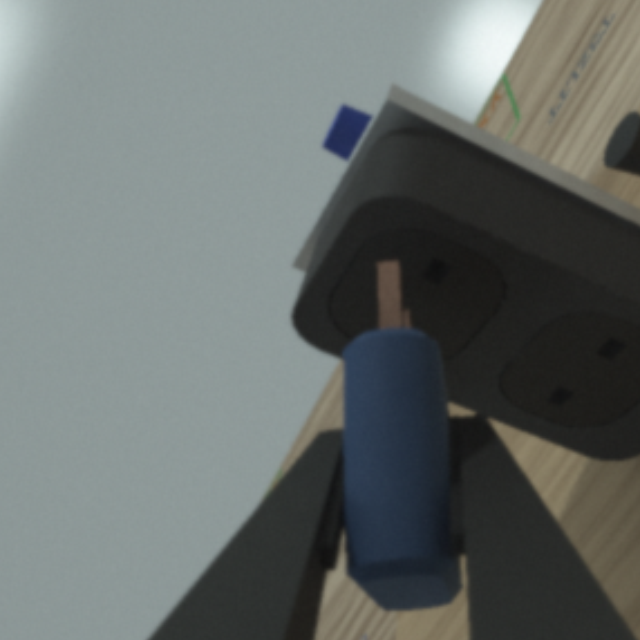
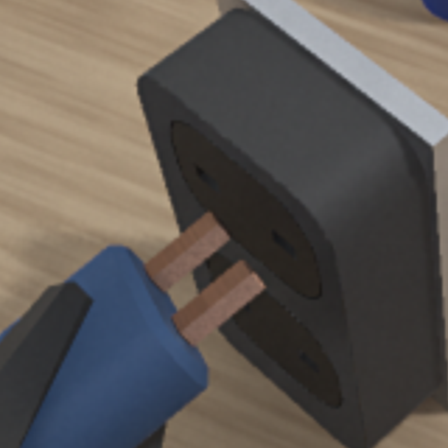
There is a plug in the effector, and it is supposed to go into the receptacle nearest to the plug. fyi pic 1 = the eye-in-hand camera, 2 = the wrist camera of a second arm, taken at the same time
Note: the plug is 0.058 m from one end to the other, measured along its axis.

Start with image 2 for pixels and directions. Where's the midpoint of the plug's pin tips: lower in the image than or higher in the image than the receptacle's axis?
lower

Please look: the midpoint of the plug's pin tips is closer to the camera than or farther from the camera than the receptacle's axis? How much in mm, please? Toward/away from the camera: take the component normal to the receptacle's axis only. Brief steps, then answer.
Image 2: tip at (237, 246), receptacle at (245, 211)
Image 1: tip at (395, 292), receptacle at (414, 300)
Let g be the gap along the axis, d the offset away from image 2's camera, and s the offset downward in image 2
s ≈ 4.4 mm
In image 2 it looks 5.1 mm out along the axis: 0.95 g + 0.3 d = 5.1
In image 1 it looks -4.2 mm across the axis (right is positive): 0.66 d + 0.76 s = -4.2
Solving: g = 9.0 mm, d = -11.4 mm
Final answer: 11.4 mm closer

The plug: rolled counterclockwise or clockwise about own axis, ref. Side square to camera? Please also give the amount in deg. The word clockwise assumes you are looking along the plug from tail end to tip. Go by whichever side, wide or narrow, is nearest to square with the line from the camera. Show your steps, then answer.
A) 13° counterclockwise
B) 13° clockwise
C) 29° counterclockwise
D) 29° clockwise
Across its tip, its midline runs from (231, 239) to (244, 253)
Square to the camera, that would run from (230, 238) to (244, 255)
So it's rolled about 29° clockwise
Final answer: D

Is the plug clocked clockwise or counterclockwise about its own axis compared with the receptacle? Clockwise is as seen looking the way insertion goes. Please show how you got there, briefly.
Across its tip, its midline runs from (231, 239) to (244, 253)
Matched to the receptacle, that would run from (233, 242) to (242, 250)
So it's rolled about 30° counterclockwise
Final answer: counterclockwise

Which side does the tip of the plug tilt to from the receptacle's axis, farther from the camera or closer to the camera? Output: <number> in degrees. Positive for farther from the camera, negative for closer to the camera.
-20

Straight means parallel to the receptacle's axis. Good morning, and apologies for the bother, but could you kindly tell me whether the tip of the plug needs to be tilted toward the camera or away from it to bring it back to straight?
Away

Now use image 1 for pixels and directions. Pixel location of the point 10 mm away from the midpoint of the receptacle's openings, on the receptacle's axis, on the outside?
(407, 335)

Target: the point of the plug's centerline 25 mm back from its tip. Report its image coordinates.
(401, 410)

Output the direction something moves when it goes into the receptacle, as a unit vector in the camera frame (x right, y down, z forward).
[0.08, -0.67, 0.74]

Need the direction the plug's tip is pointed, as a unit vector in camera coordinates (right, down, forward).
[-0.10, -0.85, 0.51]

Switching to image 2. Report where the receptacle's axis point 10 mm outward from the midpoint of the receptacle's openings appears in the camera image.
(205, 242)

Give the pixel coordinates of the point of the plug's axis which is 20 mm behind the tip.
(153, 316)

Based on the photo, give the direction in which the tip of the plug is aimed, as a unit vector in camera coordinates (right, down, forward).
[0.77, -0.64, 0.04]

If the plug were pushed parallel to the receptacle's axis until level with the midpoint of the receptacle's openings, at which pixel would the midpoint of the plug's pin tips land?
(274, 217)

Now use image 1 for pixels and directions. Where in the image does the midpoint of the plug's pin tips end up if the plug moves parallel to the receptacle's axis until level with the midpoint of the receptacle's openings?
(403, 261)
